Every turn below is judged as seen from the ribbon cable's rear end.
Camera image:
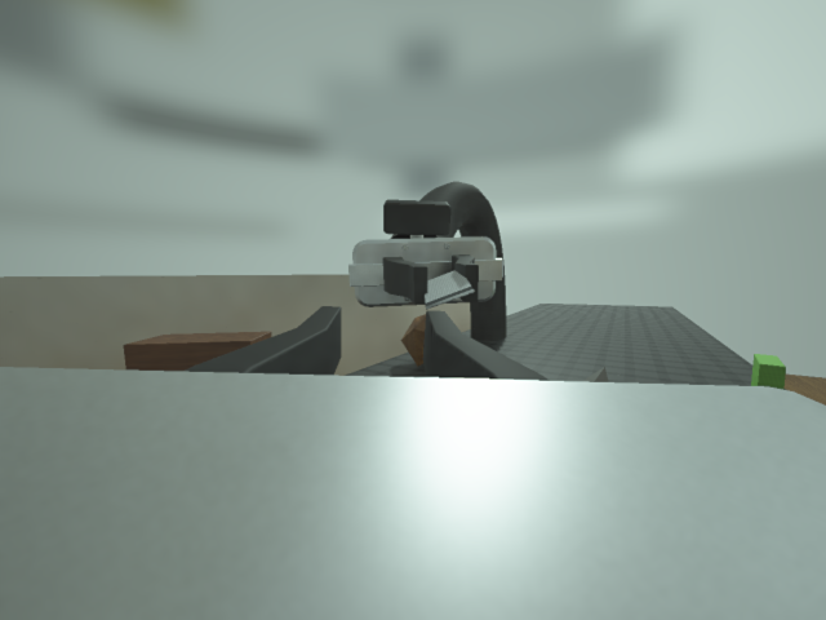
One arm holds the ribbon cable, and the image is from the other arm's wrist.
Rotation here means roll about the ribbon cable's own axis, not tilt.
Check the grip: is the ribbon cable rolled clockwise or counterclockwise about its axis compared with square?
Clockwise

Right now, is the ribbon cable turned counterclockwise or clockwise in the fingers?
Clockwise
